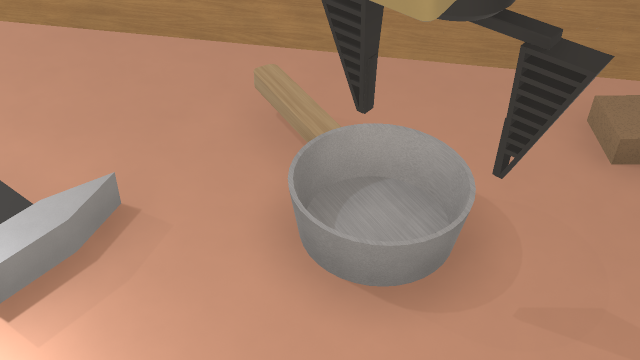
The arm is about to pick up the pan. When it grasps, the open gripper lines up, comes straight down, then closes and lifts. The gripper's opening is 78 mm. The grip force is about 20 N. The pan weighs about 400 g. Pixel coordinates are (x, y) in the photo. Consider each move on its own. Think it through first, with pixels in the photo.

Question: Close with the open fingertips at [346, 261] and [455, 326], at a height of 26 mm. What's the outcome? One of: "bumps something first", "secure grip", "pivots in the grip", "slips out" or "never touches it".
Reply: Way in: a finger hits the pan at [346, 239].
Answer: bumps something first

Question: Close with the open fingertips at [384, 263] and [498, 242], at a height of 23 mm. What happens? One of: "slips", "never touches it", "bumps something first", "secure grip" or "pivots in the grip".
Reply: Way in: a finger hits the pan at [387, 242].
Answer: bumps something first
